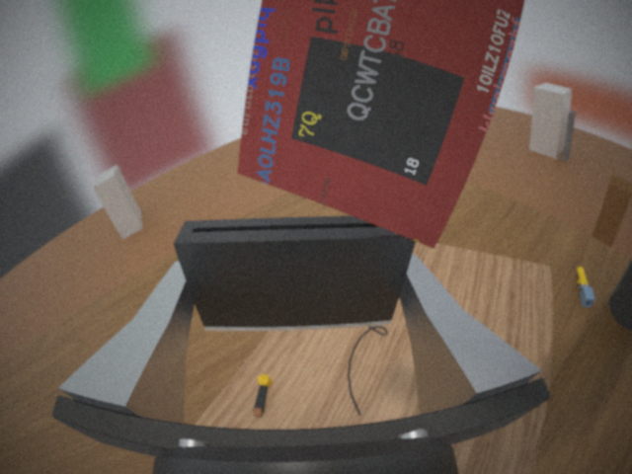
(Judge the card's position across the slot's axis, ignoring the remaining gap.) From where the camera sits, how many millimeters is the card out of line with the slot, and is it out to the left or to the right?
9 mm, to the right

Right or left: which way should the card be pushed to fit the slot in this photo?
It should be pushed to the left.

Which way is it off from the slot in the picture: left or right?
Right

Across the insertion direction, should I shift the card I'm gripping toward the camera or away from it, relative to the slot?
I should shift it away from the camera.

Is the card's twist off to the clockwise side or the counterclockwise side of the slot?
clockwise

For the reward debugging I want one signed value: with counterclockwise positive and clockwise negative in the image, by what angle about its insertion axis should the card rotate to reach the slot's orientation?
26°

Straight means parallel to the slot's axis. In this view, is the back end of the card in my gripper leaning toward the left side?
No

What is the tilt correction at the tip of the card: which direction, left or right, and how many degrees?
Right, 11°

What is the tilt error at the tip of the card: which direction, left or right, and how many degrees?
Left, 11°
